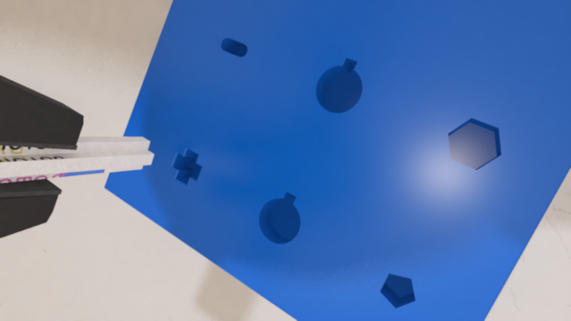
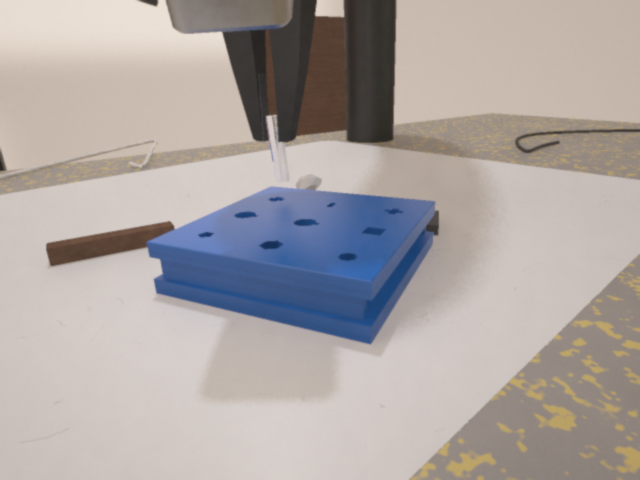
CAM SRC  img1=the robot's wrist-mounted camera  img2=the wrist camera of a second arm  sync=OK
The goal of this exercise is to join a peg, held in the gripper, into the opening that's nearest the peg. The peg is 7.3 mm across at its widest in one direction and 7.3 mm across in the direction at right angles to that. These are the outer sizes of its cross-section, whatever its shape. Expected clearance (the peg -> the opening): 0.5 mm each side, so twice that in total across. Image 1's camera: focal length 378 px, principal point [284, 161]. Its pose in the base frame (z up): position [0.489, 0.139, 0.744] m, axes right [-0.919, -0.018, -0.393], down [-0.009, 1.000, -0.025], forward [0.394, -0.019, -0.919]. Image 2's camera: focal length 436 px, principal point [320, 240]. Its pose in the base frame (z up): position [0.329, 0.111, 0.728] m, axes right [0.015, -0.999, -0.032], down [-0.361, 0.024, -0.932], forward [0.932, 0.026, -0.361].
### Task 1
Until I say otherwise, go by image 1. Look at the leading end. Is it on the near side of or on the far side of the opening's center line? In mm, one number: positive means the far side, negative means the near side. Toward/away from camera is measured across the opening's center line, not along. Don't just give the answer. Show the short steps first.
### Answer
Image 1: leading end at [142, 152], opening at [186, 166]
Image 2: leading end at [282, 181], opening at [276, 199]
Let g be the gap along the axis, d the offset away from image 1's camera, and s the offset downward in image 1
s ≈ -2.9 mm
In image 1 it looks 10.4 mm out along the axis: 0.61 g + 0.79 d + 0.02 s = 10.4
In image 2 it looks 9.3 mm out along the axis: 0.96 g + 0.26 d + 0.04 s = 9.3
Solving: g = 7.9 mm, d = 7.2 mm
So: 7.2

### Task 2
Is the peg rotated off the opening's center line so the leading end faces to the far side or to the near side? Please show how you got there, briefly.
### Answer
Leading end at [142, 152]
20 mm back along its center line: [62, 156]
If it were straight, that would be at [64, 148]
The difference has a component of 2.7 px to the far side
At about 3.59 px/mm, that's 2.7 / 3.59 = 0.8 mm
Its tail end leans asin(0.8 / 20) = 2° that way, so its leading end points to the near side
So: near side

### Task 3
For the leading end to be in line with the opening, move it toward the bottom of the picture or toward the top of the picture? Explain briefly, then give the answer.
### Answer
Leading end at [142, 152], opening at [186, 166]
Gap along the axis ≈ 7.8 mm
Pushed straight in, it lands at [164, 154]
Its miss has a component of 11.5 px toward the top of the picture
Scale that way ≈ 3.91 px/mm
Offset = 11.5 / 3.91 = 2.9 mm
So: down

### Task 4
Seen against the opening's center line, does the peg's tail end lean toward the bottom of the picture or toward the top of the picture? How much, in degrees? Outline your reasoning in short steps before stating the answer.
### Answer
Leading end at [142, 152]
20 mm back along its center line: [62, 156]
If it were straight, that would be at [64, 148]
The difference has a component of 8.8 px toward the bottom of the picture
At about 5.21 px/mm, that's 8.8 / 5.21 = 1.7 mm
Its tail end leans asin(1.7 / 20) = 5° that way, so its leading end points toward the top of the picture
So: down, 5 degrees
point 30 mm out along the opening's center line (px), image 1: [80, 164]
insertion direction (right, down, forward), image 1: [0.39, 0.02, 0.92]
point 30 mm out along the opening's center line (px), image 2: [272, 140]
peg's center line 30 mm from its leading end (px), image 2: [274, 123]
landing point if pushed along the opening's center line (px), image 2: [283, 195]

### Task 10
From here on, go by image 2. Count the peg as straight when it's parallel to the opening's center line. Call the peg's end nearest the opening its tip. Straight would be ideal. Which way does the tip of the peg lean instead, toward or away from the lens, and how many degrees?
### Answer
Toward the lens, 3°

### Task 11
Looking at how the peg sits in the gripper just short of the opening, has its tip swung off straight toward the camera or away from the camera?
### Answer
Its tip has swung 3° toward the camera.
